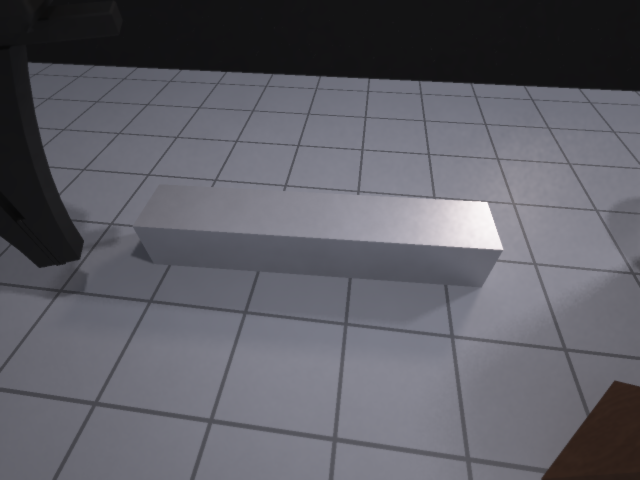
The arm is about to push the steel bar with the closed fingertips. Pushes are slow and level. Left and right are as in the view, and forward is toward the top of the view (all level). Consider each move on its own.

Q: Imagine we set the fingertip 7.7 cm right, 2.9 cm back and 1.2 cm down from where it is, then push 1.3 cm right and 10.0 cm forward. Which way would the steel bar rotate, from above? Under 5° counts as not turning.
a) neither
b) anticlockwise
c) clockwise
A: c

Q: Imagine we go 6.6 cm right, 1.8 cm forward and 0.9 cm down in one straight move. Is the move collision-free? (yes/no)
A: no

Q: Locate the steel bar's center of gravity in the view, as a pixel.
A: [315, 234]

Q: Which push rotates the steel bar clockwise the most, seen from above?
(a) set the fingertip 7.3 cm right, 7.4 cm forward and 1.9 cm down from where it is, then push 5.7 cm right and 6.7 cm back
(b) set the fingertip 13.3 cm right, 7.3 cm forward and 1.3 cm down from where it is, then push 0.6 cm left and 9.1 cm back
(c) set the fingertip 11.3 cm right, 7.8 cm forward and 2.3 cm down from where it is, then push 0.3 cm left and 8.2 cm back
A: (b)

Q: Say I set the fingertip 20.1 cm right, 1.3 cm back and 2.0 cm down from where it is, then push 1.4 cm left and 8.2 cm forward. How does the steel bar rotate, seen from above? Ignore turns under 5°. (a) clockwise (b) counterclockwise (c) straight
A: b

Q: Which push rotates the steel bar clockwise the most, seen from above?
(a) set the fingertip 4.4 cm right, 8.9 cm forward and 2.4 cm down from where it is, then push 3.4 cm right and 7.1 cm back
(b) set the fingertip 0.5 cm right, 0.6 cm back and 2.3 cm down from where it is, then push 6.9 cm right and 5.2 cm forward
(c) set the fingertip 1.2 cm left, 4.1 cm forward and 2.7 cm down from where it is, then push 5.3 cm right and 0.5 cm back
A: (b)

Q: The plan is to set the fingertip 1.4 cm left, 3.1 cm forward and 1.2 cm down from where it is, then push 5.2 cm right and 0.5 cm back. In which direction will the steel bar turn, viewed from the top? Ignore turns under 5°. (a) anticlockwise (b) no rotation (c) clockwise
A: b

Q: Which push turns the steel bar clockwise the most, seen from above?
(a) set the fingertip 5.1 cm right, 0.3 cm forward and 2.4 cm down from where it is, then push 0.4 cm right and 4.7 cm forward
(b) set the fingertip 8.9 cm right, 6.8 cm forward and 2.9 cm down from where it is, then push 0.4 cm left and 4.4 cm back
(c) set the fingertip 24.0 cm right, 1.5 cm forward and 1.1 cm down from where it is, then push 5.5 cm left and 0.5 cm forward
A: (a)

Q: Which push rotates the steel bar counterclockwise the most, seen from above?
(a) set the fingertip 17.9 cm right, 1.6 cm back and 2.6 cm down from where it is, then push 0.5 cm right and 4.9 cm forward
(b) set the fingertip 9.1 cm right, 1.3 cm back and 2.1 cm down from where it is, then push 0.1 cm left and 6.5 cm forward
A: (a)
